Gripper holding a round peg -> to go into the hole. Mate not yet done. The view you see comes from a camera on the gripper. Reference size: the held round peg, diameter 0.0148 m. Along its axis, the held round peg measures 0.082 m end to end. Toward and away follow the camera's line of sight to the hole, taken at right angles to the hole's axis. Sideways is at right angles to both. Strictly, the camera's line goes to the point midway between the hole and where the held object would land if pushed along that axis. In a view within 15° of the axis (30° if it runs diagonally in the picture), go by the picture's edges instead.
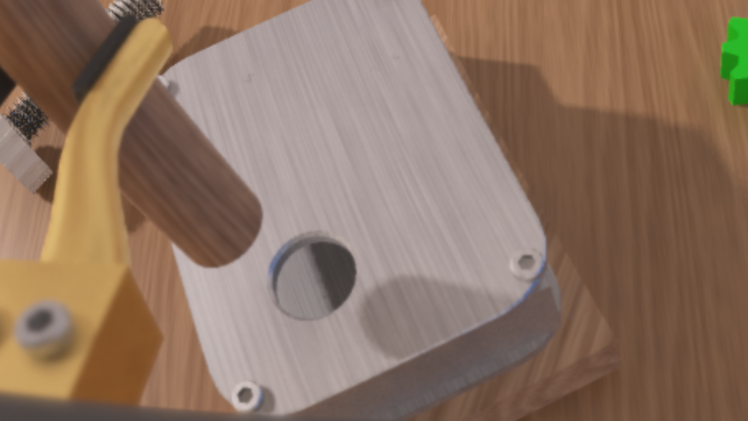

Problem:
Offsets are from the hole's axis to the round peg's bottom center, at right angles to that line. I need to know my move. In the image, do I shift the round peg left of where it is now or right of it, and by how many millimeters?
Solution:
Right of it, 6 mm
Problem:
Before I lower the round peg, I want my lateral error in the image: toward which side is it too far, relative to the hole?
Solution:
The left.
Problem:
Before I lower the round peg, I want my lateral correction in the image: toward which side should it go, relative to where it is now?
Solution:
The right.
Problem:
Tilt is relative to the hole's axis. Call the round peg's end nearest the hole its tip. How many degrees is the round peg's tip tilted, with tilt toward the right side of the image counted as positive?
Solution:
3°
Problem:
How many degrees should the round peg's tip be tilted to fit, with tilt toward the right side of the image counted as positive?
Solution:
-3°
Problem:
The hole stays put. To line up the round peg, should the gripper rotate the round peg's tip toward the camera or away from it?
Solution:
Rotate the tip 7° away from the camera.
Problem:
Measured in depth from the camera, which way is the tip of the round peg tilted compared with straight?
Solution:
Toward the camera
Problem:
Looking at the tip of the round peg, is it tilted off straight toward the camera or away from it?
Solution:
Toward
